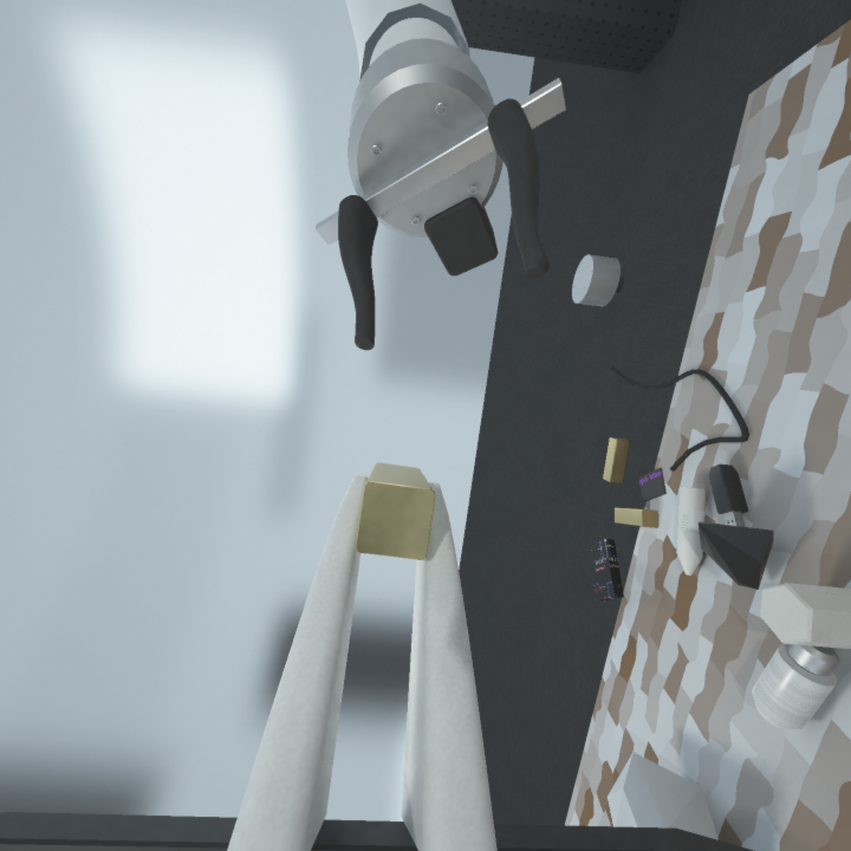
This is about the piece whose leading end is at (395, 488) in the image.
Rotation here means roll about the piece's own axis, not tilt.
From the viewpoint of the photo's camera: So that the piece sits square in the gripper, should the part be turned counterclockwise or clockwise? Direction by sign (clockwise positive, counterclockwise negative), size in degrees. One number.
-2.4

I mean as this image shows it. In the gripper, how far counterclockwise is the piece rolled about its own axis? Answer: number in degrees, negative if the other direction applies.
-2.4

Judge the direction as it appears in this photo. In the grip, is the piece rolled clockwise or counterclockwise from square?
Clockwise
